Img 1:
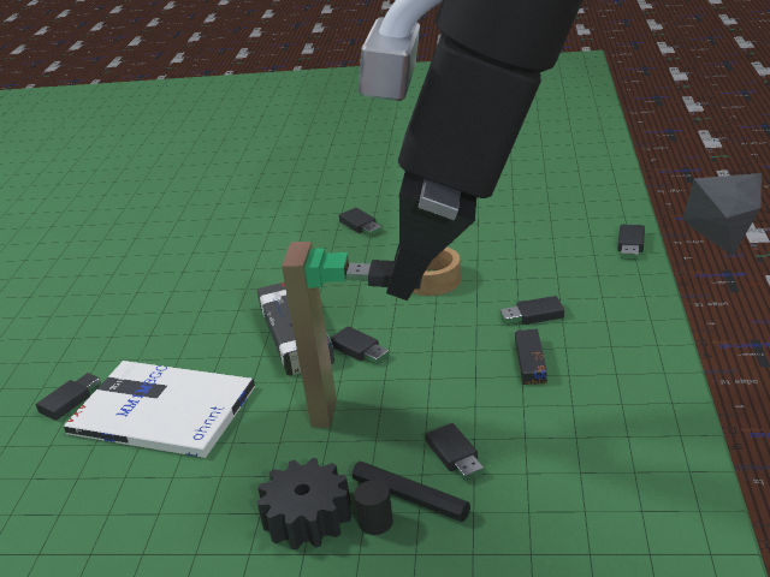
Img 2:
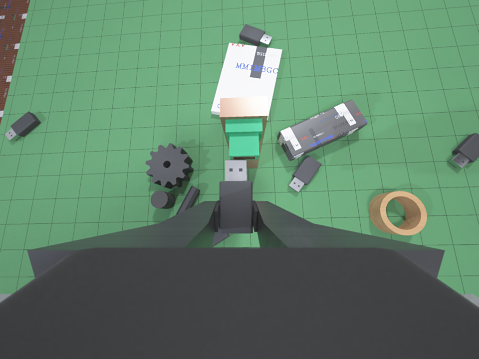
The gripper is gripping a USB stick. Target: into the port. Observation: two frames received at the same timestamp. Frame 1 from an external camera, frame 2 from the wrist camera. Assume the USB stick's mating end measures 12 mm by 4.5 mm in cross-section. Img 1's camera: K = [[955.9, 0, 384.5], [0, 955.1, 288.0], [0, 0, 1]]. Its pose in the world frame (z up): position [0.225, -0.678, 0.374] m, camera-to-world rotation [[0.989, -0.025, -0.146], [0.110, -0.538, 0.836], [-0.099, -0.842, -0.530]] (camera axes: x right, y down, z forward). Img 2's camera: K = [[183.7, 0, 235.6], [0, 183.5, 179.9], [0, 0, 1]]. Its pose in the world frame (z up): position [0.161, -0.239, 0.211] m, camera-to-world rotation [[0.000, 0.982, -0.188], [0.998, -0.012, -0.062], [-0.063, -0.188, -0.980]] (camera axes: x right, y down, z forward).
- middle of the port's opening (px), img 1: [346, 266]
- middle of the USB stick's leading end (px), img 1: [347, 271]
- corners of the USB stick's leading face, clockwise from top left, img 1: [349, 262], [349, 269], [346, 280], [346, 272]
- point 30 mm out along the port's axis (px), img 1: [401, 265]
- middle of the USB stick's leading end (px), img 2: [235, 160]
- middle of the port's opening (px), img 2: [244, 158]
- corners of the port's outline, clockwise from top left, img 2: [233, 157], [255, 156], [254, 159], [233, 159]
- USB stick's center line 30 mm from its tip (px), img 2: [236, 214]
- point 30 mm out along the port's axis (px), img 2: [244, 211]
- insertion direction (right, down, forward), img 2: [0.00, -0.98, 0.19]
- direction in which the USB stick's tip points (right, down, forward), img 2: [0.00, -1.00, 0.09]
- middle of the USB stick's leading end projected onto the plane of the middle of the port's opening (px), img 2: [235, 158]
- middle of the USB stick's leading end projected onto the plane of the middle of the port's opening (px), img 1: [345, 271]
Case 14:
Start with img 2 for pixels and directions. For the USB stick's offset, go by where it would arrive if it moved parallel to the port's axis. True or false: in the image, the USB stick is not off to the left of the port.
False
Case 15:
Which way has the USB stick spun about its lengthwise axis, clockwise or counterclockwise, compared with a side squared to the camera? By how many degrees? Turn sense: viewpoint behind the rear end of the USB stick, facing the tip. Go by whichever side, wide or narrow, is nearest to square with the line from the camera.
0°
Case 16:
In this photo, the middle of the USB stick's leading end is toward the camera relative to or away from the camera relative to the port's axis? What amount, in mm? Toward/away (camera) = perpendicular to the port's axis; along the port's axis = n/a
away, 0.1 mm
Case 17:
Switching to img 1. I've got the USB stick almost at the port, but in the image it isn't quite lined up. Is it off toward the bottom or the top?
bottom
